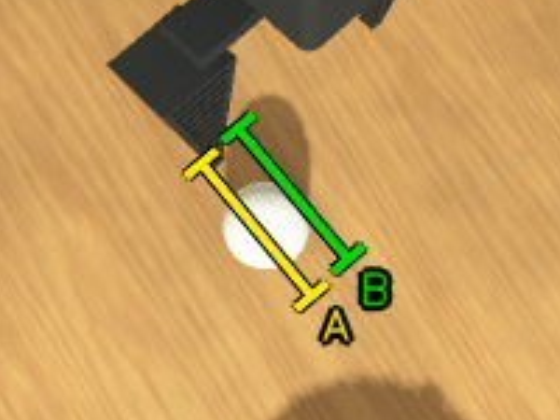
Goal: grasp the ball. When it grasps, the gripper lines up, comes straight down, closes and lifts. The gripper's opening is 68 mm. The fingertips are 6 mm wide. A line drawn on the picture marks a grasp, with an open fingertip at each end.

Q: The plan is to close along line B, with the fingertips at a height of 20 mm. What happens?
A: A finger catches its edge, and pushes it aside.
